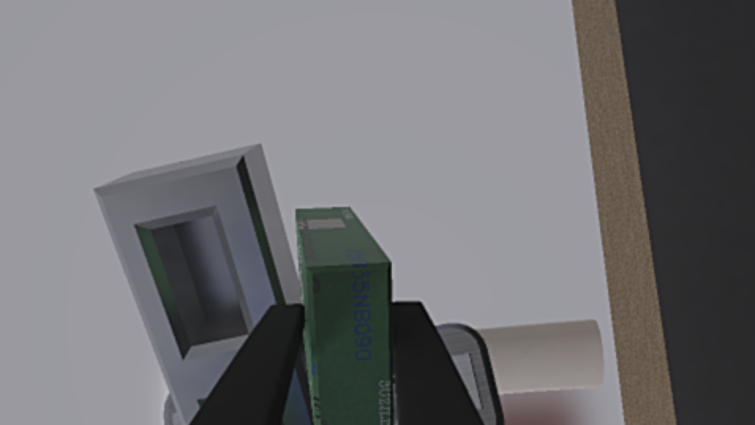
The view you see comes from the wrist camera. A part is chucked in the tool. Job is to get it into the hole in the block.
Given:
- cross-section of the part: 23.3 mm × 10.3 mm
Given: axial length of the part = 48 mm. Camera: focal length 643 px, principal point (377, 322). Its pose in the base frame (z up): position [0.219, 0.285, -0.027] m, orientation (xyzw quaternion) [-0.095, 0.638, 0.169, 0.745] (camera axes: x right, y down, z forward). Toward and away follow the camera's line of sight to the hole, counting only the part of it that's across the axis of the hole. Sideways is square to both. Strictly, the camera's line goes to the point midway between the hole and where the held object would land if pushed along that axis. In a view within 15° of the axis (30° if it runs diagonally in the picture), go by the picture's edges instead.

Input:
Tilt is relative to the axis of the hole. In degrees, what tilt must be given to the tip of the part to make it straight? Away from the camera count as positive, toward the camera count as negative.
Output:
-6.1°

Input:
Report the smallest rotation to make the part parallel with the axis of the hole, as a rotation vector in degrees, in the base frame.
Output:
[0, 8, -2]

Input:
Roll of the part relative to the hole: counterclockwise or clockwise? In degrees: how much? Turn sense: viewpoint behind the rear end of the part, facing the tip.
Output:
clockwise, 11.2°

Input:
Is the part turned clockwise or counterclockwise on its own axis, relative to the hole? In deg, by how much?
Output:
clockwise, 11.2°

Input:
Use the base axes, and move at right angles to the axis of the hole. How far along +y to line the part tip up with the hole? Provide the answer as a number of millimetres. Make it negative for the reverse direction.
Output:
1.3

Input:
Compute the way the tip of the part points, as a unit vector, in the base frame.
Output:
[0.96, 0.03, 0.28]

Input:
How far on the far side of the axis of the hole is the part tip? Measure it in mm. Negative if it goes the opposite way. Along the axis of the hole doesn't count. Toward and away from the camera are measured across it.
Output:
-16.6

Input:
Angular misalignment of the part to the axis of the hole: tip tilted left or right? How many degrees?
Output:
left, 5.3°

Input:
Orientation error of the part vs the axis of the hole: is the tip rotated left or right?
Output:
left

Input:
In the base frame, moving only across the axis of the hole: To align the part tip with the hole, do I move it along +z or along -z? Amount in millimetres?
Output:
+z, 25.7 mm

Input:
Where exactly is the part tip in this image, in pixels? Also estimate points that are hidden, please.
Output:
(325, 267)

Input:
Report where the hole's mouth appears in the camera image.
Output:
(198, 286)

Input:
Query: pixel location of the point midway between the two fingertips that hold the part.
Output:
(346, 312)

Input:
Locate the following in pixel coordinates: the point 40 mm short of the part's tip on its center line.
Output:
(346, 335)

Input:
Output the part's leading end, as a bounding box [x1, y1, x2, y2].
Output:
[298, 209, 350, 322]

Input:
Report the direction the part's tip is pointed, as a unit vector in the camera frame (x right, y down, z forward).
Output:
[-0.15, -0.31, 0.94]

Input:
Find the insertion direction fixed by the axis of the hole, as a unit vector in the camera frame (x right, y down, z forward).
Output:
[-0.02, -0.36, 0.93]

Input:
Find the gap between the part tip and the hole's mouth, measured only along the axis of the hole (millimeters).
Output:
2.8 mm

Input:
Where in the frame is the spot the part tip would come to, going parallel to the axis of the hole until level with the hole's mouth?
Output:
(326, 263)
